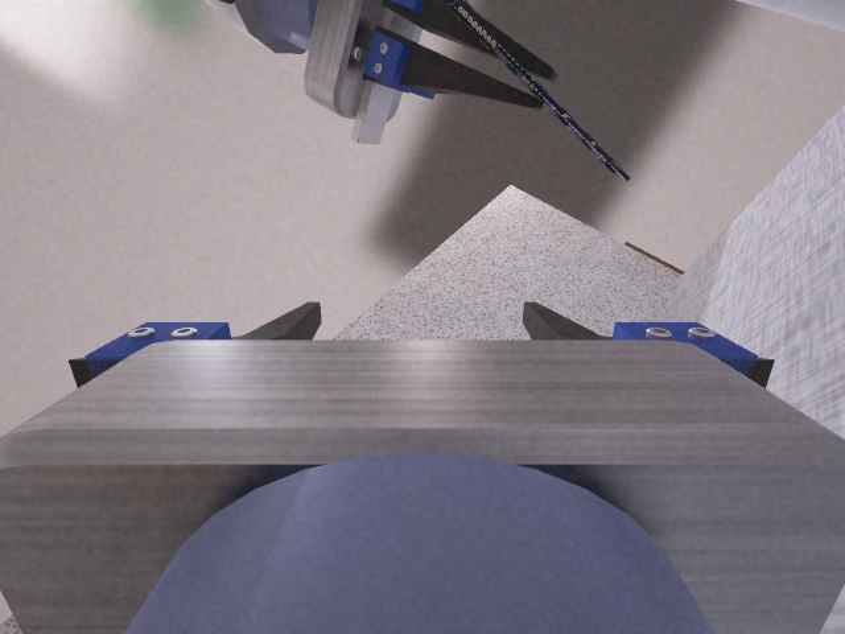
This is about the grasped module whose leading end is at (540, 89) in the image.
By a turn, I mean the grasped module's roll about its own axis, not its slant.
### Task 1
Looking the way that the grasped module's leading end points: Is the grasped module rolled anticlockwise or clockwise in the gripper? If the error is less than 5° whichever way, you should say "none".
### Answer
anticlockwise

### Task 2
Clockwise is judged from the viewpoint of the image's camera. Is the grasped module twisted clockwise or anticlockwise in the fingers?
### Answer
clockwise

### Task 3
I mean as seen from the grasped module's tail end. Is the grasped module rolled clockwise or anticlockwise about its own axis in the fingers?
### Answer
anticlockwise

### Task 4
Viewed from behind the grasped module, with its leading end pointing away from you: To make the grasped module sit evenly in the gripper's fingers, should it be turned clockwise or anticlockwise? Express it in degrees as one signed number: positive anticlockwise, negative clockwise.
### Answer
-17.5
